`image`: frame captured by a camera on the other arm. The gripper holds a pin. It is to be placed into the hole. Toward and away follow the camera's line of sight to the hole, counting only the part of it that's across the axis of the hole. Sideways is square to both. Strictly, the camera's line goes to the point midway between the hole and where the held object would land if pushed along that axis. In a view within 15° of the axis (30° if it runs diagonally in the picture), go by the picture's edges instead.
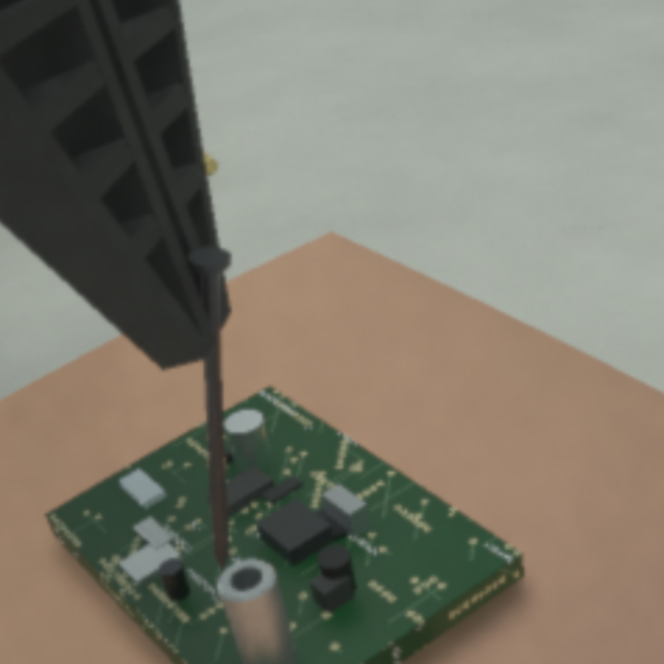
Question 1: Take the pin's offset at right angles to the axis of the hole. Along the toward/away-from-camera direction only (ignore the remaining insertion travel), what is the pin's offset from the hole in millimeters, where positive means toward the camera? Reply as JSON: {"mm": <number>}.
{"mm": 1.4}
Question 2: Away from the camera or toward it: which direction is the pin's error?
Toward the camera.
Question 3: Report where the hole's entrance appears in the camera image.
(245, 578)
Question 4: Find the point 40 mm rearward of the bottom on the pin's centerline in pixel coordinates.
(211, 307)
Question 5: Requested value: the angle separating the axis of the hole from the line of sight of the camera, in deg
48°
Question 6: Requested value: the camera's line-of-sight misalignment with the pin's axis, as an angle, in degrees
47°
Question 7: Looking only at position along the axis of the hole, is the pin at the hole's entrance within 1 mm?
no
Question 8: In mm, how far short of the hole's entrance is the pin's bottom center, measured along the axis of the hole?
3.7 mm
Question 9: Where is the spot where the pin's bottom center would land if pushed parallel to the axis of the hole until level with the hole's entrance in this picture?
(229, 590)
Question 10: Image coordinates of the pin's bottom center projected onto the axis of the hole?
(240, 558)
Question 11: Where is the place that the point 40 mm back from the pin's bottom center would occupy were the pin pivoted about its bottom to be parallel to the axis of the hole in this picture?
(146, 312)
